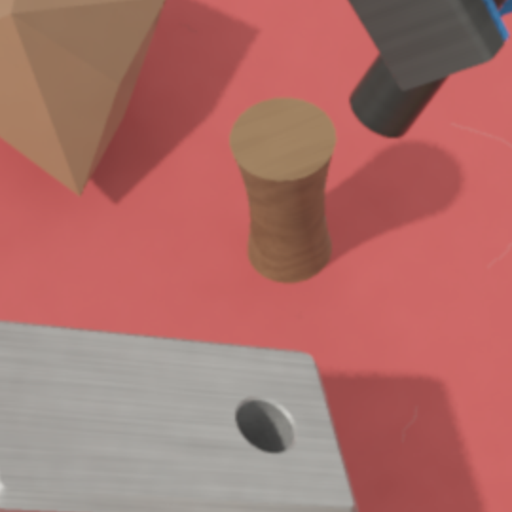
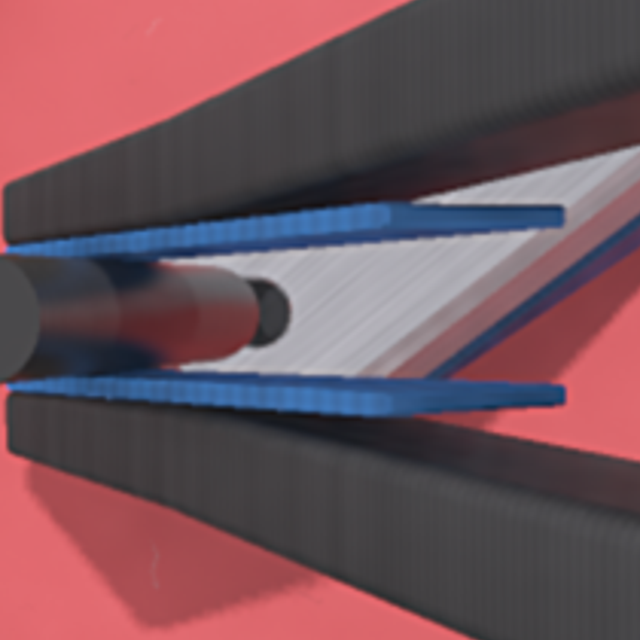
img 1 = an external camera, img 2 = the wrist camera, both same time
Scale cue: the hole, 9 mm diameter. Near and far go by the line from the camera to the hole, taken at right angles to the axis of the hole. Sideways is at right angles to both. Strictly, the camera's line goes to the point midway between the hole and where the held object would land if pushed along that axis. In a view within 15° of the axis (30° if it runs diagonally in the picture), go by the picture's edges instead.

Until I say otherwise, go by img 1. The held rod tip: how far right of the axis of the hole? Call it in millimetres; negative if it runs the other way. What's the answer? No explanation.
-12.9

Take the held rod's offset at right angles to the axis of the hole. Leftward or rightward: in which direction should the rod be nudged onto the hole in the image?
Rightward
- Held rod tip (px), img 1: (379, 111)
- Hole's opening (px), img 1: (266, 424)
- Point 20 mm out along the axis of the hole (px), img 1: (331, 342)
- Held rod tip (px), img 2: (205, 314)
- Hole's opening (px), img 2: (250, 313)
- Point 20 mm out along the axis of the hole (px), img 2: (193, 315)
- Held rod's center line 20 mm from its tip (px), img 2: (112, 316)
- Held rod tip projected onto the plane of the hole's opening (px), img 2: (367, 310)
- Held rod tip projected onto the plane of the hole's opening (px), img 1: (193, 369)
